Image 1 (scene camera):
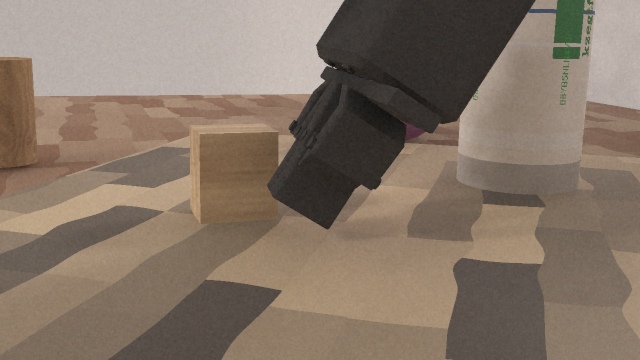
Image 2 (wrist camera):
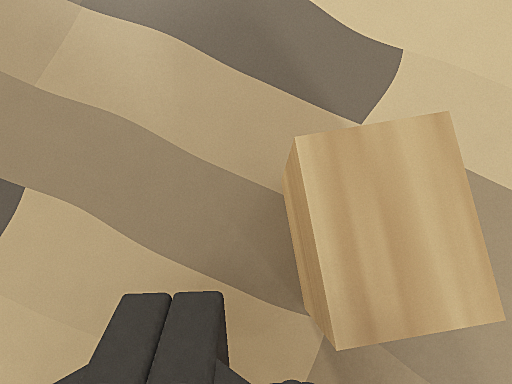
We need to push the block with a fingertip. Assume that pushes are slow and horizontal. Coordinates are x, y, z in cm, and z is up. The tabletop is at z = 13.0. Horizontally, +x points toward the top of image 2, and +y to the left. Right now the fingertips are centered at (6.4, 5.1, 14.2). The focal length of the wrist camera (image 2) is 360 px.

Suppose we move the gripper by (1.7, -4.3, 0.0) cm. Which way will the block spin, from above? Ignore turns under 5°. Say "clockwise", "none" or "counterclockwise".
counterclockwise

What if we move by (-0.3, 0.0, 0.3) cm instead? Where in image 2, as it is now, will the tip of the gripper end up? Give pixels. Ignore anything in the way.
(176, 356)

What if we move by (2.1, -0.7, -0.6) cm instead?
(217, 241)
